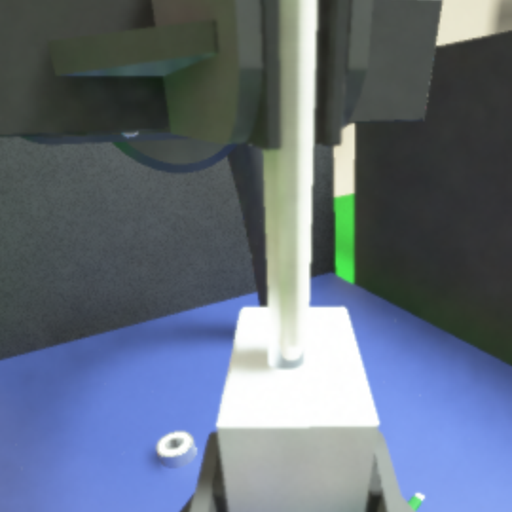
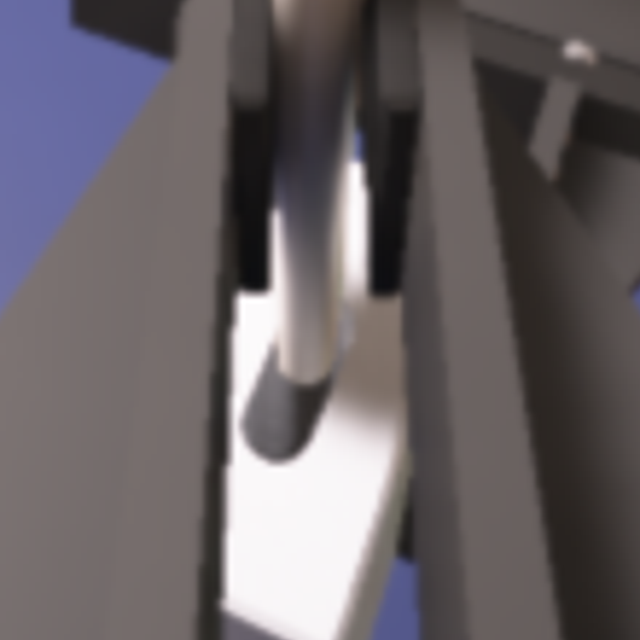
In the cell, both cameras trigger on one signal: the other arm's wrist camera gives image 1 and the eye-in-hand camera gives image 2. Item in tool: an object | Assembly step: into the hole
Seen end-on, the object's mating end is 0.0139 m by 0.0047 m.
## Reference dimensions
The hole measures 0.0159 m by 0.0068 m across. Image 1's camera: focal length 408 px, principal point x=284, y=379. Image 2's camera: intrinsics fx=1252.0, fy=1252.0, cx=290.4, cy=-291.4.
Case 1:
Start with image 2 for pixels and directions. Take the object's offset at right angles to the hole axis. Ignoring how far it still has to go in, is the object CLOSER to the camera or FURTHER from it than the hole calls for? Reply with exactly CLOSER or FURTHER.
FURTHER
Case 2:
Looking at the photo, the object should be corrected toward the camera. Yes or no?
Yes
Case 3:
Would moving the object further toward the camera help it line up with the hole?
Yes
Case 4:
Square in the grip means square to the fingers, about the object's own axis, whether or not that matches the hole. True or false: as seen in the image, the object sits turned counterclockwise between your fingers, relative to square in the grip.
False
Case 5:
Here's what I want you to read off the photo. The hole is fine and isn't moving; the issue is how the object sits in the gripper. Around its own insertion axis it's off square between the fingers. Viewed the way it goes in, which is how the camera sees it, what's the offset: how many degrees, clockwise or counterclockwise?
9 degrees clockwise
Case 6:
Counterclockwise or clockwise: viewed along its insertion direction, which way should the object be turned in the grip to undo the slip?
It should be turned counterclockwise in the grip.
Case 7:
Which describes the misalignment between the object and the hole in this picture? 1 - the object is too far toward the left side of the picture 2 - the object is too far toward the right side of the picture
2
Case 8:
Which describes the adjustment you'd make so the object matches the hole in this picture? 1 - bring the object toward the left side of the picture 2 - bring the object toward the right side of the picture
1
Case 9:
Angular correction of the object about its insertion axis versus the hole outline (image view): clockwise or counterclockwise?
clockwise
